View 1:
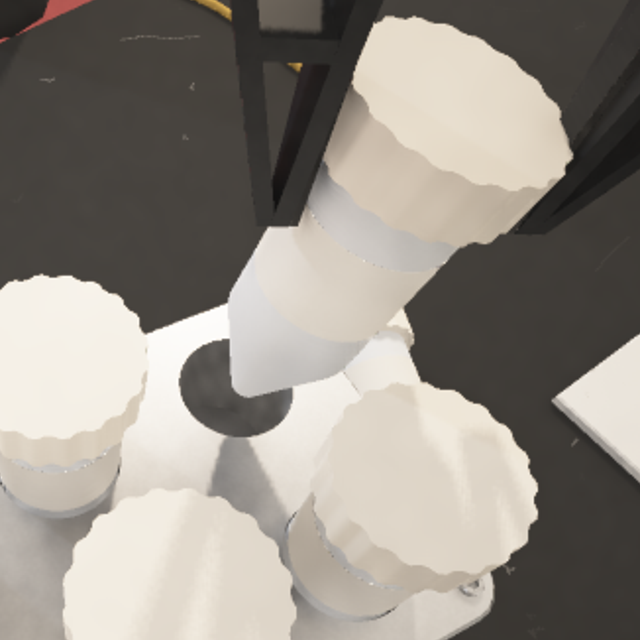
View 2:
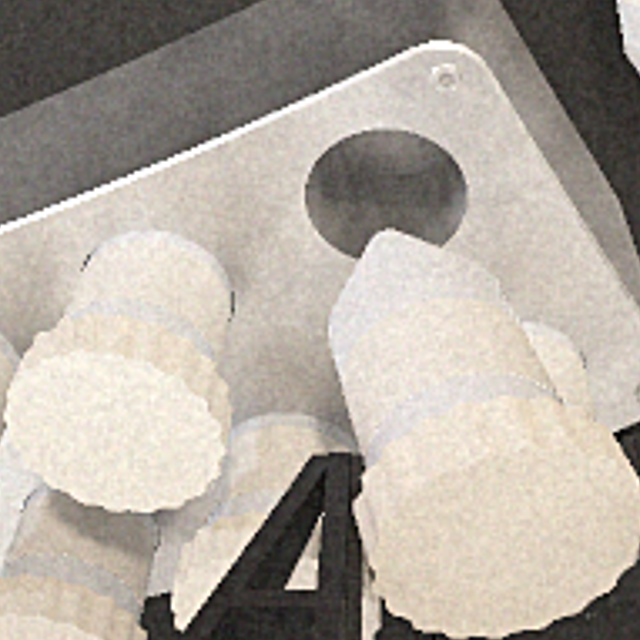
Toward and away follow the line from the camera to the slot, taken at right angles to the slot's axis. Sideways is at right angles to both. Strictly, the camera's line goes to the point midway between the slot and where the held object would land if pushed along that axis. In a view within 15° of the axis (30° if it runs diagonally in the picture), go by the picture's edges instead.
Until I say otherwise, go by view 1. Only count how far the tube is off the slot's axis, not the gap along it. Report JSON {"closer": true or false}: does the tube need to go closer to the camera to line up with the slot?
{"closer": false}
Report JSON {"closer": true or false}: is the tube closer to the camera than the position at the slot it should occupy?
{"closer": true}
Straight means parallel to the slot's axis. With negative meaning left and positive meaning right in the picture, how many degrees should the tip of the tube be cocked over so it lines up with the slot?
10°
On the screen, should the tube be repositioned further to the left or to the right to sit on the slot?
It should be repositioned further to the left.
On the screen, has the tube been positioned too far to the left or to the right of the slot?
It has been positioned too far to the right.
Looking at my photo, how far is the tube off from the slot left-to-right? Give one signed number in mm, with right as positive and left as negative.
+1.5 mm
